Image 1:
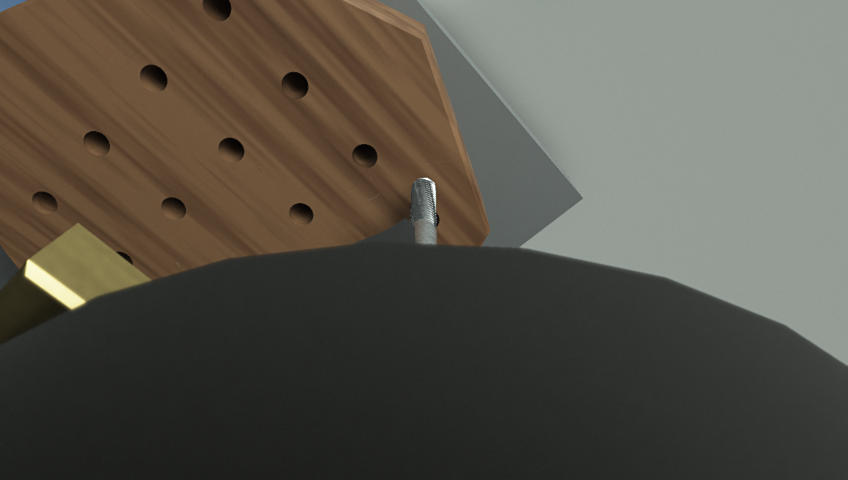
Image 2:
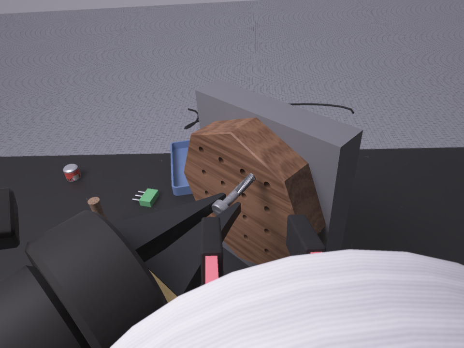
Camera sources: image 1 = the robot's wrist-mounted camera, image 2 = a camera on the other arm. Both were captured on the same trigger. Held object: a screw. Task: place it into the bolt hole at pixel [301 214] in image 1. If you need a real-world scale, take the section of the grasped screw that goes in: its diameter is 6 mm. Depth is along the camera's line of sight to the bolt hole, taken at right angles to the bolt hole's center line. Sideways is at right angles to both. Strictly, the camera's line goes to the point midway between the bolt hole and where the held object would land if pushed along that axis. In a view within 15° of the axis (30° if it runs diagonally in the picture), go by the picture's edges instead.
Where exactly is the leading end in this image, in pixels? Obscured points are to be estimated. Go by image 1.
(423, 187)
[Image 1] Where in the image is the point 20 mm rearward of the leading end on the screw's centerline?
(422, 234)
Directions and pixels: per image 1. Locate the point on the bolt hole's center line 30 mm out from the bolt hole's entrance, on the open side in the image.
(273, 270)
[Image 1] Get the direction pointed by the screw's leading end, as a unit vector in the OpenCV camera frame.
[0.01, -0.57, 0.82]
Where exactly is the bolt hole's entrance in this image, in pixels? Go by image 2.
(244, 196)
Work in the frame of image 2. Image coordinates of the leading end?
(252, 176)
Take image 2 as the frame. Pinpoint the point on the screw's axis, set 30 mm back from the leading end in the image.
(225, 204)
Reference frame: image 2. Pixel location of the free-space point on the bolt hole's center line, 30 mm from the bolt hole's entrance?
(215, 217)
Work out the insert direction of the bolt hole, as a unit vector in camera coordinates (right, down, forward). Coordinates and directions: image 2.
[0.70, -0.46, 0.54]
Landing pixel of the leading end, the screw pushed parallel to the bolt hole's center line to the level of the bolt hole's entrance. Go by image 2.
(257, 173)
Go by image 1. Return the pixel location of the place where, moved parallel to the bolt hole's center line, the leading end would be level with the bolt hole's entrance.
(423, 180)
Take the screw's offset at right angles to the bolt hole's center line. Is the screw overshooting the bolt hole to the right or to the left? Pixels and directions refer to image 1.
right
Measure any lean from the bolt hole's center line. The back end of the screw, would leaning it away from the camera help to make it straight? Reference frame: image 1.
No
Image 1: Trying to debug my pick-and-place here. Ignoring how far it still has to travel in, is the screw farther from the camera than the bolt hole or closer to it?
Closer
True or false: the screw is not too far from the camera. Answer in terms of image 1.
True
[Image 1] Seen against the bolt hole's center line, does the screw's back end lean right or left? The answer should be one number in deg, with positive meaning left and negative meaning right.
-2
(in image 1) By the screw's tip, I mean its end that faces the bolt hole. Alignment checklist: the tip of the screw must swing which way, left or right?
right
